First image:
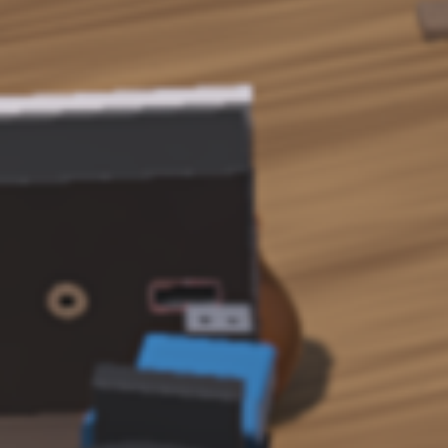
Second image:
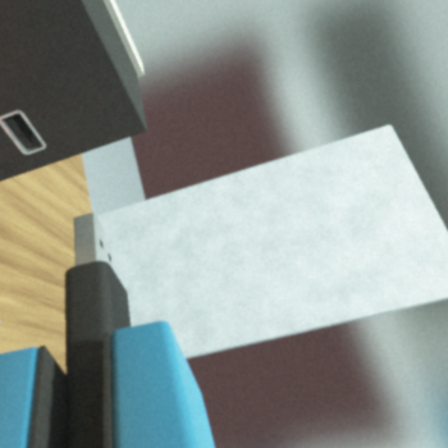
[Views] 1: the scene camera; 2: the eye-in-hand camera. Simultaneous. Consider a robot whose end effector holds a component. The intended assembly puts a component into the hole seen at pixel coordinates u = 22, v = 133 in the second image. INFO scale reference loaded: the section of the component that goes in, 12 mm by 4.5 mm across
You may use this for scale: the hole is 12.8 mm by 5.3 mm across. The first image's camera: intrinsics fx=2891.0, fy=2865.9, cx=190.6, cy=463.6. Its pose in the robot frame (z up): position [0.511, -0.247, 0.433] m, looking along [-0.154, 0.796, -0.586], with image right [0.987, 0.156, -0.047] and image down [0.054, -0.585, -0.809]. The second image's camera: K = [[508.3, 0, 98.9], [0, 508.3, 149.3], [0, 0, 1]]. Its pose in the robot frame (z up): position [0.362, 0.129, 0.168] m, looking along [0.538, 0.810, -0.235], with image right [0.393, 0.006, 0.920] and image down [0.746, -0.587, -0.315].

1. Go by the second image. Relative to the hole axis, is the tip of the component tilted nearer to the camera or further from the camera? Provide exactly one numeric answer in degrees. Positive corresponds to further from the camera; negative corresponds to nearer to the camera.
0

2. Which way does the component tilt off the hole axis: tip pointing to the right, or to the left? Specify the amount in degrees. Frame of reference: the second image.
0°

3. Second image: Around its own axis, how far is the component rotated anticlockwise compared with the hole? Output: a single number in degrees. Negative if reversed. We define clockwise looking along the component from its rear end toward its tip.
-4

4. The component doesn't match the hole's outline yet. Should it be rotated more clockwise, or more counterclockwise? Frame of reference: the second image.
It should be rotated more counterclockwise.
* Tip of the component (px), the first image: [217, 314]
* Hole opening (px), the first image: [185, 295]
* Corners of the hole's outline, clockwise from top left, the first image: [153, 286], [216, 283], [218, 305], [154, 308]
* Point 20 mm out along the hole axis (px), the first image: [186, 350]
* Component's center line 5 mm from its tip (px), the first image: [218, 329]
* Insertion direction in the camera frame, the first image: [-0.01, -0.59, 0.81]
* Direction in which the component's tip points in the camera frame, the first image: [-0.01, -0.59, 0.81]
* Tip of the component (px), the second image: [93, 230]
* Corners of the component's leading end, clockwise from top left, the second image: [72, 216], [94, 211], [112, 243], [92, 247]
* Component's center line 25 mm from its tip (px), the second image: [101, 348]
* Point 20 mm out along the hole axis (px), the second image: [18, 195]
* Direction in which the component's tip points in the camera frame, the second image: [-0.06, -0.71, 0.71]
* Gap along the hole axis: 30.2 mm
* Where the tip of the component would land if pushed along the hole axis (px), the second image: [87, 131]
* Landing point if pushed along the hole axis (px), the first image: [214, 231]

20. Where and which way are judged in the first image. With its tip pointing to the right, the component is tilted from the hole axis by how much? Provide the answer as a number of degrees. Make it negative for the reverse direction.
0
